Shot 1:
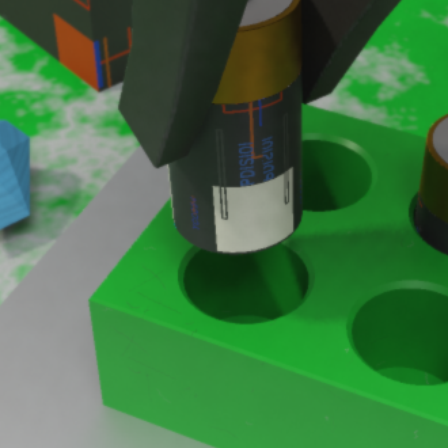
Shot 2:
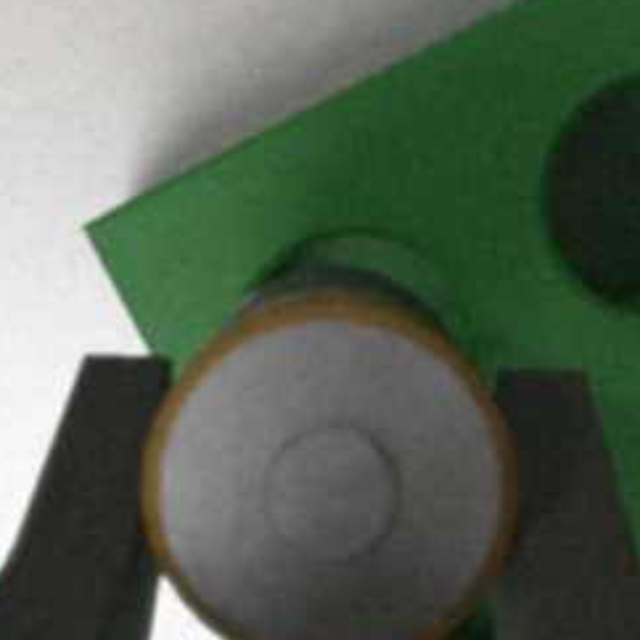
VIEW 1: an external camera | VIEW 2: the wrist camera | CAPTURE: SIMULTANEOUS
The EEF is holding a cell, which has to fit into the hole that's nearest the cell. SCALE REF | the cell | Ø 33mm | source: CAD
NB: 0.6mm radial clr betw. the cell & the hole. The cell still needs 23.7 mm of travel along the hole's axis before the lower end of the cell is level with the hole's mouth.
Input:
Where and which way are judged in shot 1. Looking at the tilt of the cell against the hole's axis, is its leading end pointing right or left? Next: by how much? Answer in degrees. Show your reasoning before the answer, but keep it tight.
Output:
Leading end at (237, 213)
30 mm back along its center line: (232, 114)
If it were straight, that would be at (237, 118)
The difference has a component of 5.1 px left
At about 4.23 px/mm, that's 5.1 / 4.23 = 1.2 mm
Its back end leans asin(1.2 / 30) = 2° that way, so its leading end points right
=> right, 2°
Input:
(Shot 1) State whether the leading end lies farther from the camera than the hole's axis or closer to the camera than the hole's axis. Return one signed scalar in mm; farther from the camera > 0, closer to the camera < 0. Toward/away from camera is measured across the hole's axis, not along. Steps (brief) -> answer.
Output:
Leading end at (237, 213), hole at (246, 274)
Gap along the axis ≈ 23.7 mm
Pushed straight in, it lands at (238, 279)
Its miss has a component of 5.6 px closer to the camera
Scale that way ≈ 2.59 px/mm
Offset = 5.6 / 2.59 = 2.2 mm
=> -2.2
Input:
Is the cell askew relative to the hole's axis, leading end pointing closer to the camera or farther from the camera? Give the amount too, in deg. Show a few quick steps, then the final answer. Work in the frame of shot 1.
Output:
Leading end at (237, 213)
30 mm back along its center line: (232, 114)
If it were straight, that would be at (237, 118)
The difference has a component of 4.1 px farther from the camera
At about 2.53 px/mm, that's 4.1 / 2.53 = 1.6 mm
Its back end leans asin(1.6 / 30) = 3° that way, so its leading end points closer to the camera
=> closer, 3°
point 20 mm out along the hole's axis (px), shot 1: (246, 218)
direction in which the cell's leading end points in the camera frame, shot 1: [0.02, 0.74, 0.67]
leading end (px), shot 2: (334, 394)
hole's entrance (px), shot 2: (357, 358)
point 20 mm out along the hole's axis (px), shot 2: (358, 386)
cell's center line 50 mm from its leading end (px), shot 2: (331, 467)
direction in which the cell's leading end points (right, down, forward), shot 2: [0.00, -0.06, 1.00]
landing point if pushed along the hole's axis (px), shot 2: (335, 360)
